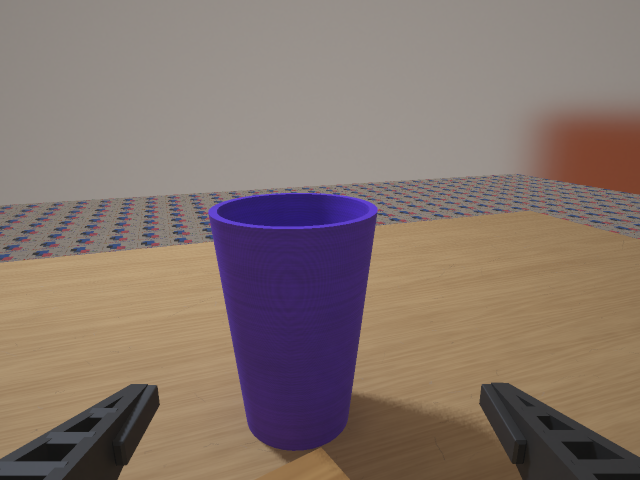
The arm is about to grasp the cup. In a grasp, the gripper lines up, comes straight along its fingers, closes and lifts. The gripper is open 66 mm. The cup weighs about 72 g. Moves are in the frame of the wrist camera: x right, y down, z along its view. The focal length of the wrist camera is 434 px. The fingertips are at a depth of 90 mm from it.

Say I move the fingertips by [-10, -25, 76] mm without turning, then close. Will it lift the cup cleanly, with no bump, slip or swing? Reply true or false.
false

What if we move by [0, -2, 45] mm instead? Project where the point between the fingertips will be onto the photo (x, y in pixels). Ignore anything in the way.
[319, 334]

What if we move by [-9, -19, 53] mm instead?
[293, 278]

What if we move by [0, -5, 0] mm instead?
[321, 370]

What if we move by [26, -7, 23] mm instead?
[422, 336]
